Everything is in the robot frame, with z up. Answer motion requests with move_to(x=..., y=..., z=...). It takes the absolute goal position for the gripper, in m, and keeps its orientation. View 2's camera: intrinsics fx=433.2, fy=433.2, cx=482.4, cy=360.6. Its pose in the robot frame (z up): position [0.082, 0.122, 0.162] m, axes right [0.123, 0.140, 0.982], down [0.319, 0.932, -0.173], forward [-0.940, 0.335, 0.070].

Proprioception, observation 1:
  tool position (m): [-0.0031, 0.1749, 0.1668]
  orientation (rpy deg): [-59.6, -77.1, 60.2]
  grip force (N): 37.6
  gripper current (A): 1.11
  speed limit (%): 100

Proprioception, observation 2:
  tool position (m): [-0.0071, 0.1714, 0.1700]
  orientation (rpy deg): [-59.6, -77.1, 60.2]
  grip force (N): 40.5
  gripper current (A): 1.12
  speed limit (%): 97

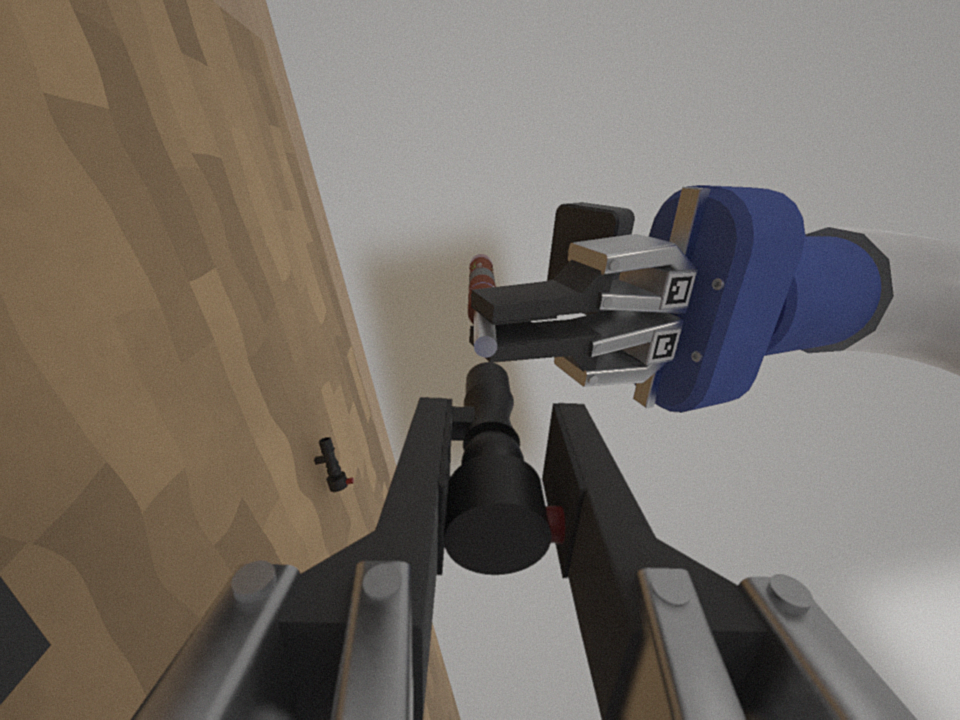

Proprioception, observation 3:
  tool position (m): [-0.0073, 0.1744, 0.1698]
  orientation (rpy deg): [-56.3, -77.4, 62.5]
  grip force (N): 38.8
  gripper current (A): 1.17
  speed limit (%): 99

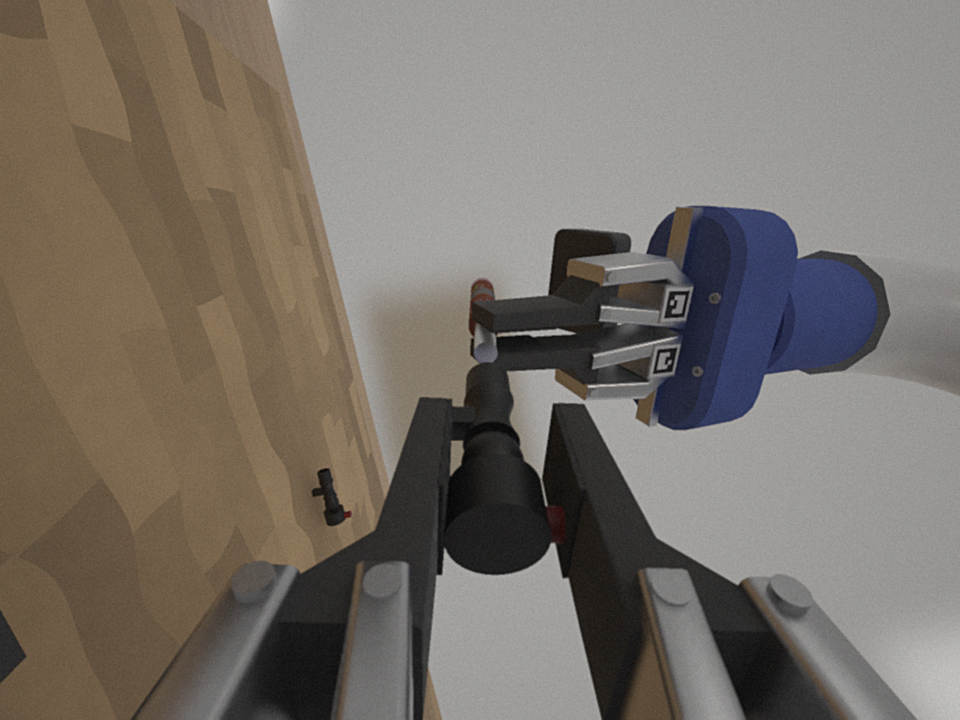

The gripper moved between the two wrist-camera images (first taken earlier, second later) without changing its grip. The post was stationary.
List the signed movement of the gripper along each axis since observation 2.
[-0.0002, 0.0030, -0.0002]
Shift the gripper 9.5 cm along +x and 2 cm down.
move_to(x=0.0877, y=0.1744, z=0.1498)
